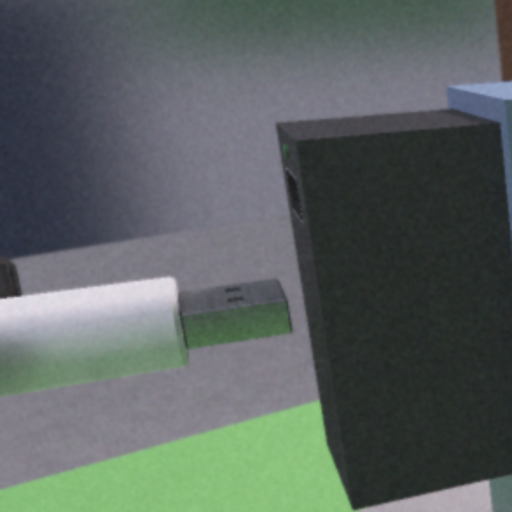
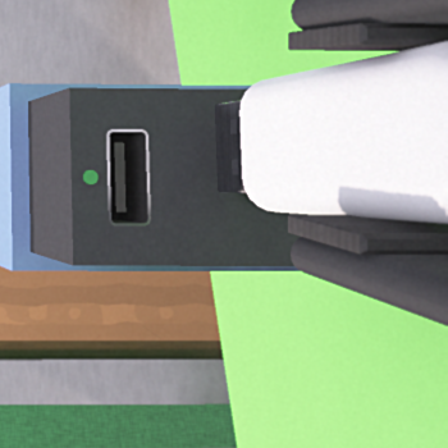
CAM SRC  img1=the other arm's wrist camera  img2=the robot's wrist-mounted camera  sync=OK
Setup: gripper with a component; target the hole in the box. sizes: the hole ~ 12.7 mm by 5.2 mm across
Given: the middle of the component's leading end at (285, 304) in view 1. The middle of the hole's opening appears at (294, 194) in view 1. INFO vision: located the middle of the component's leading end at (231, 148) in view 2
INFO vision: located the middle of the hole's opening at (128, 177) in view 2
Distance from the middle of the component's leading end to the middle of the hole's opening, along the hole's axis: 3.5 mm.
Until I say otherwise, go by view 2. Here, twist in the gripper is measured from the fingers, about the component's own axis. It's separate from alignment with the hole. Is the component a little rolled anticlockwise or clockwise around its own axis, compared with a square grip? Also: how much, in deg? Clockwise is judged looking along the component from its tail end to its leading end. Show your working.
Across its leading end, its midline runs from (230, 104) to (233, 192)
Square in the fingers, that would run from (229, 104) to (233, 192)
So it's rolled about 0°
Answer: 0°
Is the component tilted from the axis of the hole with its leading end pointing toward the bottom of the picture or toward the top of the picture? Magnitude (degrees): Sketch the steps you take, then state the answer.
Leading end at (231, 148)
30 mm back along its center line: (359, 139)
If it were straight, that would be at (359, 139)
The difference has a component of 0.0 px toward the bottom of the picture
At about 9.53 px/mm, that's 0.0 / 9.53 = 0.0 mm
Its tail end leans asin(0.0 / 30) = 0° that way
Answer: 0°
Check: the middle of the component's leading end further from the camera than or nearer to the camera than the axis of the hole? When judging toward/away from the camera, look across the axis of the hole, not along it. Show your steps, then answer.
View 2: leading end at (231, 148), hole at (128, 177)
View 1: leading end at (285, 304), hole at (294, 194)
Let g be the gap along the axis, d the offset away from view 2's camera, and s the offset downward in view 2
s ≈ -3.4 mm
In view 2 it looks 13.6 mm out along the axis: 0.33 g + 0.94 d + 0.03 s = 13.6
In view 1 it looks 3.3 mm out along the axis: 1.0 g + 0.01 d + 0.08 s = 3.3
Solving: g = 3.4 mm, d = 13.4 mm
Answer: Further
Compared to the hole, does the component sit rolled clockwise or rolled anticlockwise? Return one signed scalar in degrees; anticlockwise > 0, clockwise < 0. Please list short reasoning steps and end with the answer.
Across its leading end, its midline runs from (230, 104) to (233, 192)
Matched to the hole, that would run from (230, 104) to (233, 192)
So it's rolled about 0°
Answer: 0
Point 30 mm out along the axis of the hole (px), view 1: (22, 223)
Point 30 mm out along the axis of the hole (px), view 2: (223, 177)
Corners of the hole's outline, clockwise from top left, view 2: (108, 131), (145, 131), (148, 223), (111, 223)
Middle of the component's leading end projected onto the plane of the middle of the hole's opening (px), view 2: (220, 148)
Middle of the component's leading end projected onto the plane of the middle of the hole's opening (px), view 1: (313, 300)
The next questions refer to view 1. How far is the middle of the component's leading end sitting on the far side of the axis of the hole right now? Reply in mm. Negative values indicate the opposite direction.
-1.3
